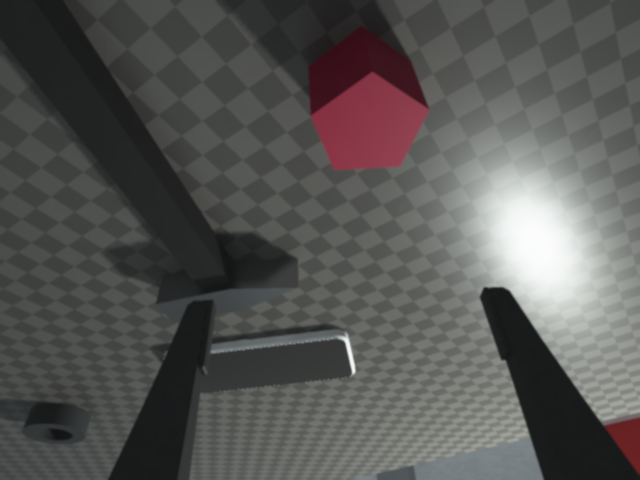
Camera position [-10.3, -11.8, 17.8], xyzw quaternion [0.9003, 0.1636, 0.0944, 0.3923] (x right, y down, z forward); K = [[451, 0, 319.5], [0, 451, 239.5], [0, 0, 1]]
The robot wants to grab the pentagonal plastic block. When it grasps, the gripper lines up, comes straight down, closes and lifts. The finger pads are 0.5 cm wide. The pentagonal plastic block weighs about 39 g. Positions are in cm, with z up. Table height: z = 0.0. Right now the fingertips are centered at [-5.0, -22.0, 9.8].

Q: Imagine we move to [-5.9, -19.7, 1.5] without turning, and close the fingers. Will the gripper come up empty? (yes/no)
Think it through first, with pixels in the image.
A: Open fingertips: [227, 89] and [437, 81]
Their height above the table: 1.5 cm
Way in: clear.
The fingers overlap it by 2.2 cm from their tips.
Width at the pads: 4.0 cm
Once gripped, the pads press on it about 20° from head-on.
Weight: about 39 g
Center of mass: [363, 102], 0.6 cm horizontally from the middle of where it's gripped
The pads can hold that.
Answer: no

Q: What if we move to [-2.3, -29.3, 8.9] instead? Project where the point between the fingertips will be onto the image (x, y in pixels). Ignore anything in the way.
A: [333, 382]

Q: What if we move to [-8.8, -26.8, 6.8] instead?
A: [206, 287]

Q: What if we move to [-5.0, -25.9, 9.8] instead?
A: [303, 355]

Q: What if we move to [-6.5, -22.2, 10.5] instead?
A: [299, 314]

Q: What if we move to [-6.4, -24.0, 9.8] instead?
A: [283, 323]

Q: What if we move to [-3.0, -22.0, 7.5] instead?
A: [394, 256]

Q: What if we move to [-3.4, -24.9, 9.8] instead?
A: [355, 349]

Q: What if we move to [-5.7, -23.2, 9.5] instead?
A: [312, 306]
